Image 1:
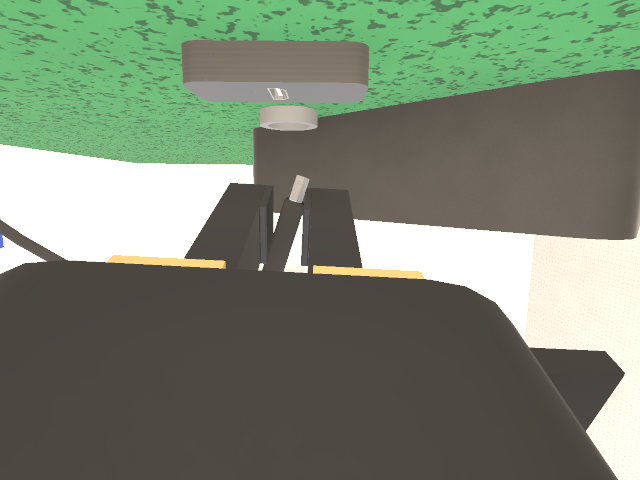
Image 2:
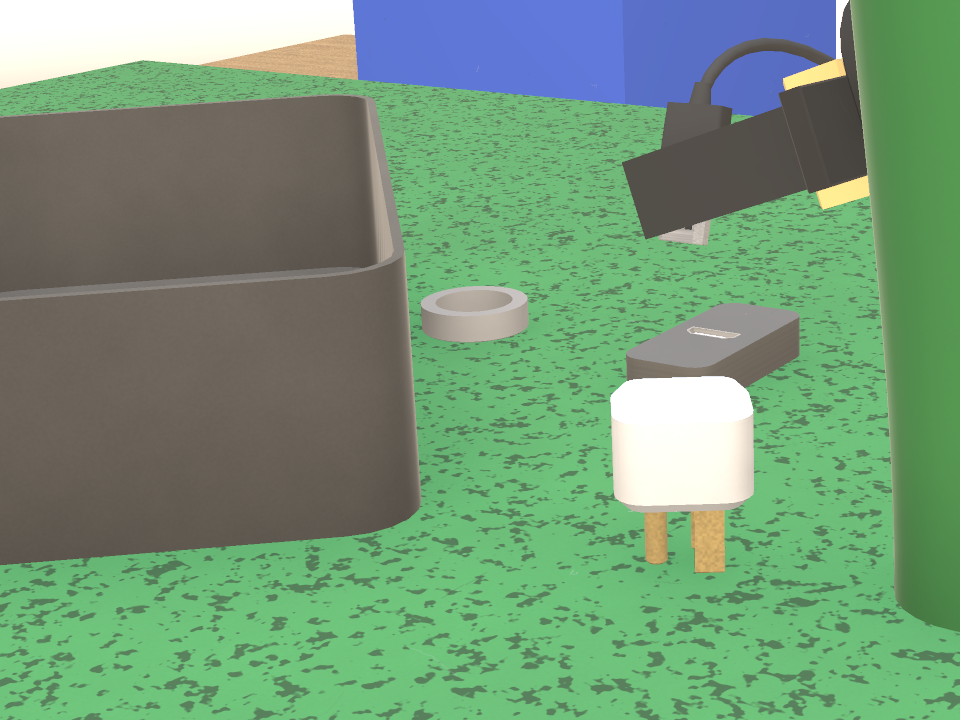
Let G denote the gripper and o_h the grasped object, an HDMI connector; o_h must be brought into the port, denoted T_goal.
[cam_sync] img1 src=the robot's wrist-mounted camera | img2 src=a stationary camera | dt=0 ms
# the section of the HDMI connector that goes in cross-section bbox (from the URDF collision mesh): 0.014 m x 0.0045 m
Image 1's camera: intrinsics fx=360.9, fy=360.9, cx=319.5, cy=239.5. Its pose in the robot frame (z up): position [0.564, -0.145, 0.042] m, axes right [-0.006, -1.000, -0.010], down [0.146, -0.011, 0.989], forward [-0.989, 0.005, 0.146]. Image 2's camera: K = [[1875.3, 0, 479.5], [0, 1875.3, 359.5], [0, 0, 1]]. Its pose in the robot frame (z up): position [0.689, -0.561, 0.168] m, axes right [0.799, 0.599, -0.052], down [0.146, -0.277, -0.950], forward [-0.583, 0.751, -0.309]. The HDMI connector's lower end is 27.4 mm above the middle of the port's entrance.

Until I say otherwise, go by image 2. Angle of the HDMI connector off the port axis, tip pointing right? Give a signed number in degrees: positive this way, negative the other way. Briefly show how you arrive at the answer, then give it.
Tip at (680, 242)
30 mm back along its center line: (696, 131)
If it were straight, that would be at (678, 132)
The difference has a component of 17.3 px right
At about 3.76 px/mm, that's 17.3 / 3.76 = 4.6 mm
Its back end leans asin(4.6 / 30) = 9° that way, so its tip points left
=> -9
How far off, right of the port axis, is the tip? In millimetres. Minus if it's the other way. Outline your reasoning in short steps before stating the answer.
Tip at (680, 242), port at (711, 333)
Gap along the axis ≈ 27.4 mm
Pushed straight in, it lands at (682, 338)
Its miss has a component of 28.9 px left
Scale that way ≈ 3.65 px/mm
Offset = 28.9 / 3.65 = 7.9 mm
=> -7.9
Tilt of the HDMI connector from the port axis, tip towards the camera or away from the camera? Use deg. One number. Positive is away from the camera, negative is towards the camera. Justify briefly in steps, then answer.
If it were straight, the HDMI connector would be seen about 75° from end-on
It's seen about 91° from end-on
Its back end leans 91 - 75 = 16° away from the camera, so its tip points towards the camera
=> -16
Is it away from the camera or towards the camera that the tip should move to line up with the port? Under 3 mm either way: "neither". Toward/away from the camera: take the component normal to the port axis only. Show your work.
Image 2: tip at (680, 242), port at (711, 333)
Image 1: tip at (303, 176), port at (279, 94)
Let g be the gap along the axis, d the offset away from image 2's camera, and s the offset to the right in image 2
s ≈ -7.9 mm
In image 2 it looks 24.7 mm out along the axis: 0.95 g + 0.3 d = 24.7
In image 1 it looks 8.6 mm across the axis (right is positive): -0.79 d - 0.61 s = 8.6
Solving: g = 27.5 mm, d = -4.8 mm
=> away
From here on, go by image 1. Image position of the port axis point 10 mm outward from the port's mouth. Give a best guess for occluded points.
(279, 124)
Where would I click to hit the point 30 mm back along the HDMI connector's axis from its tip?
(278, 254)
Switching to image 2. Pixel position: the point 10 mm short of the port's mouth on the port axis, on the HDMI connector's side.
(711, 298)
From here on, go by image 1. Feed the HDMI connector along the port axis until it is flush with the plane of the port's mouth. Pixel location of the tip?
(303, 97)
